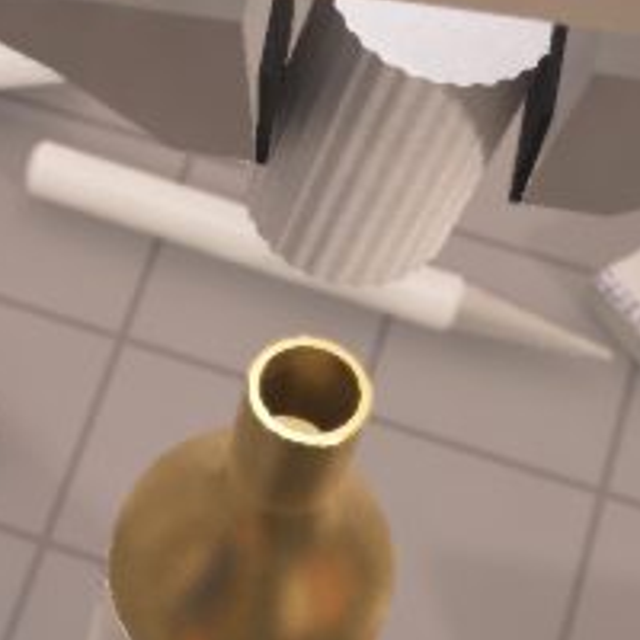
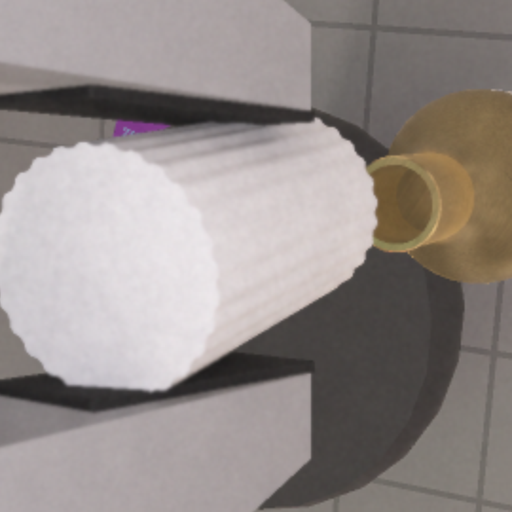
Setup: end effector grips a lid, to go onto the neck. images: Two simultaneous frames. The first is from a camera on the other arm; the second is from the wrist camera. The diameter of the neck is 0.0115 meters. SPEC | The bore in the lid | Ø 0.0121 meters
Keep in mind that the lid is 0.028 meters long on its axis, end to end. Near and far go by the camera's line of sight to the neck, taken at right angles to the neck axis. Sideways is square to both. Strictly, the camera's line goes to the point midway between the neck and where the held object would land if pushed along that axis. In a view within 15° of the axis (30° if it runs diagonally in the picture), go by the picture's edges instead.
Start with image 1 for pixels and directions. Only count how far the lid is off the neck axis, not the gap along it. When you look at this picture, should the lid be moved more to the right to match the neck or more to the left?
right

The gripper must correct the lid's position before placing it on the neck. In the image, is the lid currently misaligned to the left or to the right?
To the left

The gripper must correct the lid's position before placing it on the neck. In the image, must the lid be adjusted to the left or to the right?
To the right

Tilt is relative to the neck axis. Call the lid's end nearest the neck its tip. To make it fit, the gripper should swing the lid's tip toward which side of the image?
Right
